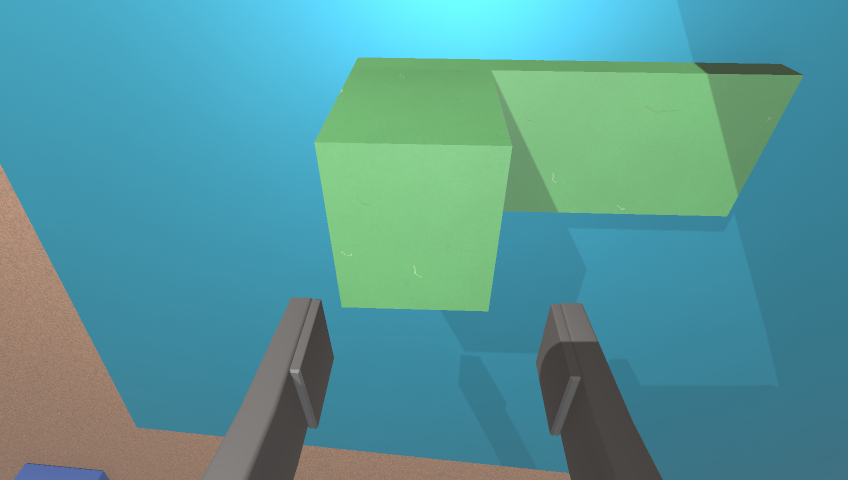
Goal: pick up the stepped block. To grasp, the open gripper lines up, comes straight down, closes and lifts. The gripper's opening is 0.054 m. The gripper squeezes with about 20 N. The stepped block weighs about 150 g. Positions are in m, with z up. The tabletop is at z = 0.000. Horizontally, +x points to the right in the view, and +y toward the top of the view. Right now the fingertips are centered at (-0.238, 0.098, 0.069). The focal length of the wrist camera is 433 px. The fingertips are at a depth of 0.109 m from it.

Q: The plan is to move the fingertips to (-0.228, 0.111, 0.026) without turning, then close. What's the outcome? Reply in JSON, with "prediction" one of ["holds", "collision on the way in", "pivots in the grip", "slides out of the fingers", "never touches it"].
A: {"prediction": "collision on the way in"}

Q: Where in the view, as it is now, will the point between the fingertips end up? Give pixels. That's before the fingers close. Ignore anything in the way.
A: (469, 193)
